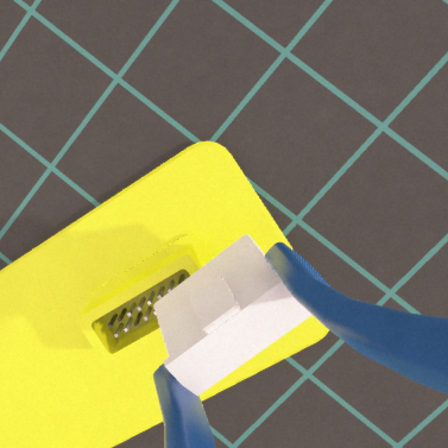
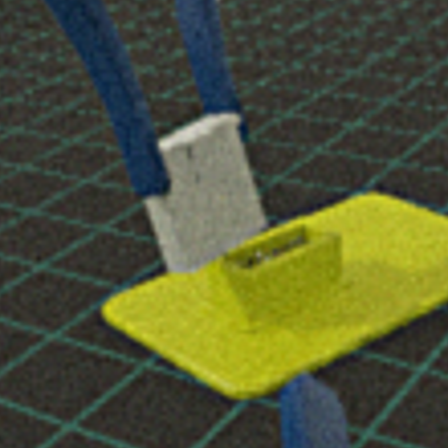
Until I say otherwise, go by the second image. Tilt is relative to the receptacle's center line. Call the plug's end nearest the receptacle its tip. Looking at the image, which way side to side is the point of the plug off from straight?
Right
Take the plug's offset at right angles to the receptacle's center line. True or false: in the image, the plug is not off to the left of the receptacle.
False
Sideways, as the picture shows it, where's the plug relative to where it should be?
Too far left
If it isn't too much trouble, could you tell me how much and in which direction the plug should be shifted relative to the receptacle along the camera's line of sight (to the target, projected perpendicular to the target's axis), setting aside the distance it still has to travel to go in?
9.3 mm away from the camera
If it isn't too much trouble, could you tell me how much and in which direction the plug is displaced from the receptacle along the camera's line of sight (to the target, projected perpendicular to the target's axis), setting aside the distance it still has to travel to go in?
9.3 mm toward the camera
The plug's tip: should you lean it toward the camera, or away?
away
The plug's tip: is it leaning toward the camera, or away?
toward
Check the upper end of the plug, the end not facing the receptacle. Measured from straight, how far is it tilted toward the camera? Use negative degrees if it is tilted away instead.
-7°
